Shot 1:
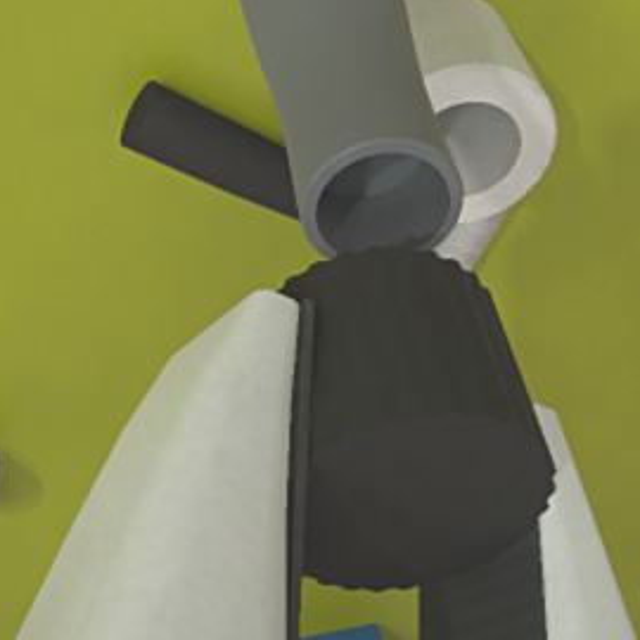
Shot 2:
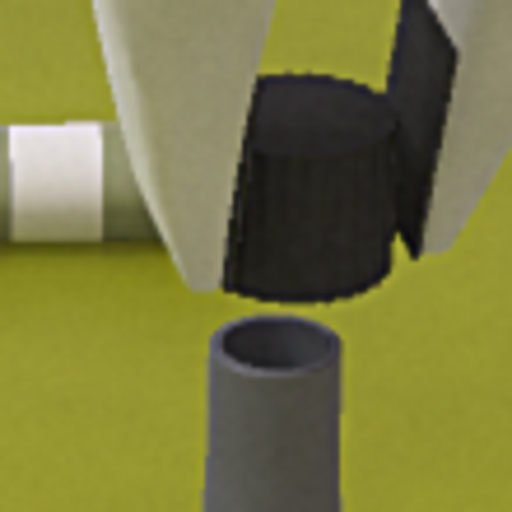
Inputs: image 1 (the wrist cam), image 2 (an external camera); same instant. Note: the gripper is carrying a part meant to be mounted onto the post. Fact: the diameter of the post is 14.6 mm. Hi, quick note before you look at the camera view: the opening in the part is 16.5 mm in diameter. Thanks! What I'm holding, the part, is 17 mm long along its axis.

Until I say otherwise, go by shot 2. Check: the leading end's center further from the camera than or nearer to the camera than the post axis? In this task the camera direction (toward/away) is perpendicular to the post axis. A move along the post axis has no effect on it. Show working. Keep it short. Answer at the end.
Shot 2: leading end at (295,260), post at (275,343)
Shot 1: leading end at (372,344), post at (383,209)
Let g be the gap along the axis, d the offset away from shot 2's camera, and s the offset to the right in shot 2
s ≈ 1.9 mm
In shot 2 it looks 8.8 mm out along the axis: 0.88 g + 0.47 d = 8.8
In shot 1 it looks -3.9 mm across the axis (right is positive): 0.96 d + 0.3 s = -3.9
Solving: g = 12.5 mm, d = -4.7 mm
Answer: nearer
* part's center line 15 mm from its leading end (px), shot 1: (407,489)
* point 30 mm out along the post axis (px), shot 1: (461,476)
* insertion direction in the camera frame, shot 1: [-0.13, -0.48, 0.87]
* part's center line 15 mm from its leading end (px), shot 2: (299,131)
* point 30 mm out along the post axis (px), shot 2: (282,89)
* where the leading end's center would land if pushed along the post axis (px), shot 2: (292,364)
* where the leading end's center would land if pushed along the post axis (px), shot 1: (349,247)
